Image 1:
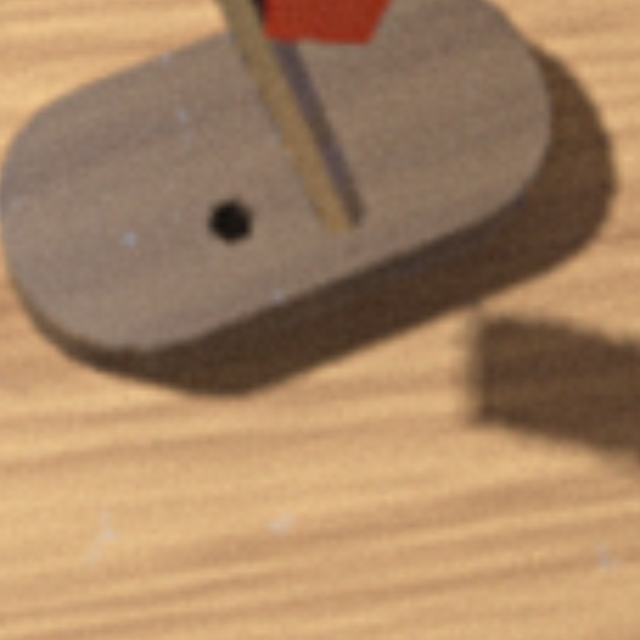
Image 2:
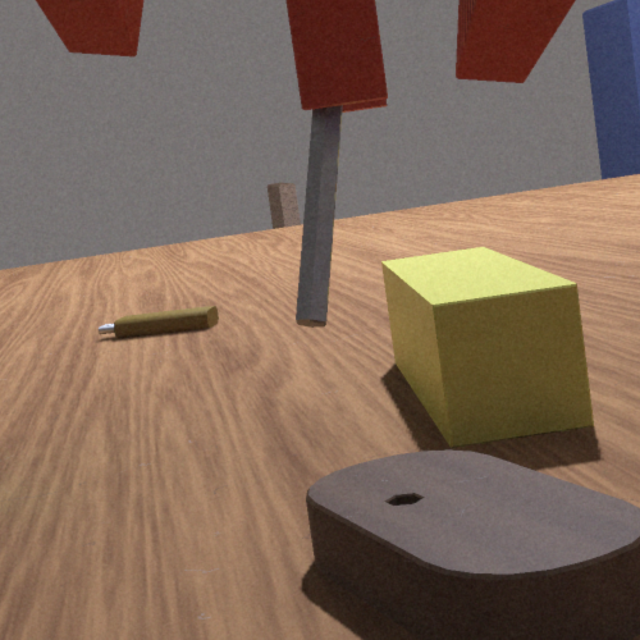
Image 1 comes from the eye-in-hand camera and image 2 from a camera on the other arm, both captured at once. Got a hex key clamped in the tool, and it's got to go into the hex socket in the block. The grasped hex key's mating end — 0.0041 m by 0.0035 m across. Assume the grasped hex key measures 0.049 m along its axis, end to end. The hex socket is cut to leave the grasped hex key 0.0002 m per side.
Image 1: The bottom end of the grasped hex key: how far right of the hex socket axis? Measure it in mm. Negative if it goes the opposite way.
8.8
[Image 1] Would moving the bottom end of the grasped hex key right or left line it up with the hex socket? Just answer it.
left
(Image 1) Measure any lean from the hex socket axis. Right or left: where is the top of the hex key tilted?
left
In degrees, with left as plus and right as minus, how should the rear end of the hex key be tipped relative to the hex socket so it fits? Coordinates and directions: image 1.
-22°
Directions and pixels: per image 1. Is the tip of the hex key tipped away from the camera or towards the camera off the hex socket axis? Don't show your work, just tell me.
towards
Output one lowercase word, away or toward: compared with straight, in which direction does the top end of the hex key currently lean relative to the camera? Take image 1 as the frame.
away
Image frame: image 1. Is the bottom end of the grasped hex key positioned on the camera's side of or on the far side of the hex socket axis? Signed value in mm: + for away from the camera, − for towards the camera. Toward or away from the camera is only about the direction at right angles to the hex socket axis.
-6.5
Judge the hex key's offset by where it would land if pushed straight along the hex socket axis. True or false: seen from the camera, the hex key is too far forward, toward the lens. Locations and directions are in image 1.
True
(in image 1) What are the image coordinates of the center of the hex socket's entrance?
(233, 220)
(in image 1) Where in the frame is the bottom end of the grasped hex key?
(342, 216)
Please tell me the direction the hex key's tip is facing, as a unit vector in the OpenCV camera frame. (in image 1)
[0.33, 0.47, 0.82]
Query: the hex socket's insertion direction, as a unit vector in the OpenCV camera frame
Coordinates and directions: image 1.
[0.00, 0.29, 0.96]
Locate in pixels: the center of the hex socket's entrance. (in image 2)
(404, 499)
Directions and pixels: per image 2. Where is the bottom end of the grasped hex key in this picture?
(310, 324)
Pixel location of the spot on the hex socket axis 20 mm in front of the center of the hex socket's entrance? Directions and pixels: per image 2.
(383, 344)
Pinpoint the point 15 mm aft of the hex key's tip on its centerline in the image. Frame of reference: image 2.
(320, 203)
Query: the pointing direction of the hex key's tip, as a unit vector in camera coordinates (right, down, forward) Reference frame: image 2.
[-0.07, 0.97, -0.25]
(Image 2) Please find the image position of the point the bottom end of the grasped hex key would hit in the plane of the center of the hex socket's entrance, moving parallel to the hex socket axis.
(339, 526)
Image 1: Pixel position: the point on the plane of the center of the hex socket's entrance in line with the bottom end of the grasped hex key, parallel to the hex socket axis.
(310, 308)
